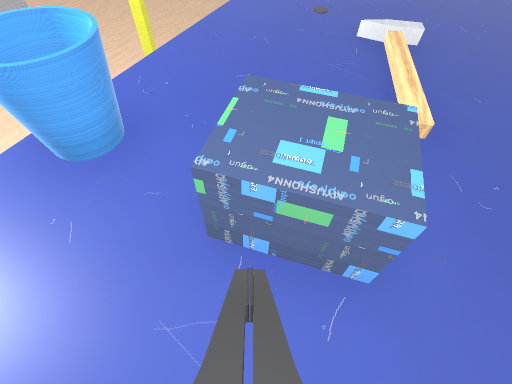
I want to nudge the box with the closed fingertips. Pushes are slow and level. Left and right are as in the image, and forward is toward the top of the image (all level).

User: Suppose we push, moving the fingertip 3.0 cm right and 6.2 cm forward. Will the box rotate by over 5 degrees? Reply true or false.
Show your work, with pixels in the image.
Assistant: The push goes from (249, 275) to (304, 167).
In the image, it goes mostly up.
The center of mass is at (305, 175). Projected to the push's height, it's at (310, 155).
The push's line passes through the center of mass.
Pushing up, through the center of mass, slides it with almost no turn.
Answer: false

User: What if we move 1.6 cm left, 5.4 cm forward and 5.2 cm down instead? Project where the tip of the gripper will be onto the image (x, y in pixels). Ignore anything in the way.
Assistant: (227, 225)
